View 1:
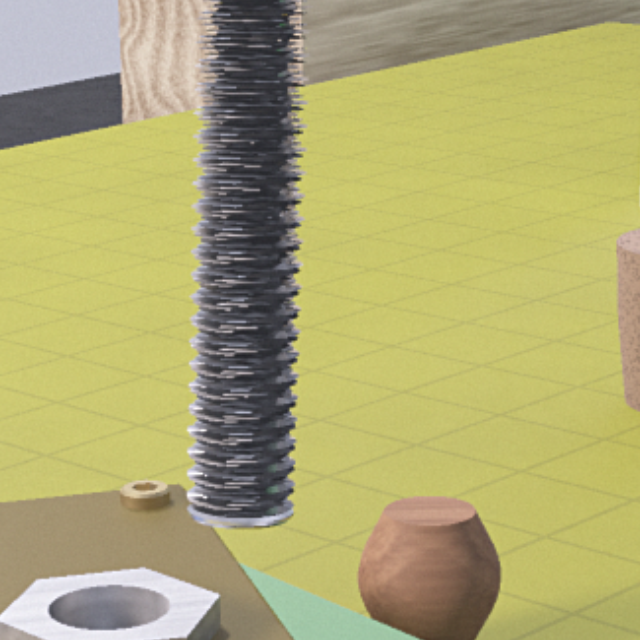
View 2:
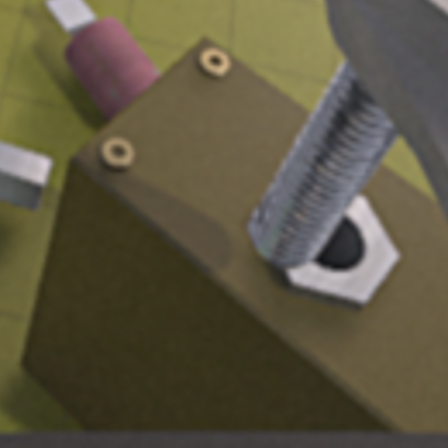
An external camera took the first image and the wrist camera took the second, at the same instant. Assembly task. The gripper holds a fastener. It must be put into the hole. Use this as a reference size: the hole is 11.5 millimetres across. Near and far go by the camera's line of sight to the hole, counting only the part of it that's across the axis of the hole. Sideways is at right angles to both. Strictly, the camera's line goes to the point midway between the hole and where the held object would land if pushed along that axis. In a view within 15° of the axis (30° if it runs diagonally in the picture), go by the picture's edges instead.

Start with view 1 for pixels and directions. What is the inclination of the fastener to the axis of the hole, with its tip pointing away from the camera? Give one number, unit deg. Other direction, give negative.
-5
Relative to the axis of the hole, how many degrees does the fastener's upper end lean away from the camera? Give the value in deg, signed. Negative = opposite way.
5
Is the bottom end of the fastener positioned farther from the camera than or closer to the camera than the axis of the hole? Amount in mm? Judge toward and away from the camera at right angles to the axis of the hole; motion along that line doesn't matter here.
1.4 mm closer
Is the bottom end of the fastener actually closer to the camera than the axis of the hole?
Yes
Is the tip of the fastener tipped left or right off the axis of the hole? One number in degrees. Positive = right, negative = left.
-3
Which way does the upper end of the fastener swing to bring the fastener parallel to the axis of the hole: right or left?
Left
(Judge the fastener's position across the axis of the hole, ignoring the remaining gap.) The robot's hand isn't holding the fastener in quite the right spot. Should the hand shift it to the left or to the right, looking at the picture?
It should shift it to the left.
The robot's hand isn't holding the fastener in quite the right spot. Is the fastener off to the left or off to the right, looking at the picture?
It's off to the right.
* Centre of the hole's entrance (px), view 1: [109, 607]
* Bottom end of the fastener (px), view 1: [240, 516]
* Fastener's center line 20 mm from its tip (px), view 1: [246, 296]
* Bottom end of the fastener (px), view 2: [282, 237]
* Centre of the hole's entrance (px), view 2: [329, 237]
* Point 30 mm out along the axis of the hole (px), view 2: [391, 119]
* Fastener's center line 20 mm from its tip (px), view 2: [326, 169]
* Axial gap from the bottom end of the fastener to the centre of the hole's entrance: 8.9 mm
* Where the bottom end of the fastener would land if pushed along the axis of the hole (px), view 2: [267, 269]
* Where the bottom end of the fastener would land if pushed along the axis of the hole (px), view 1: [242, 608]
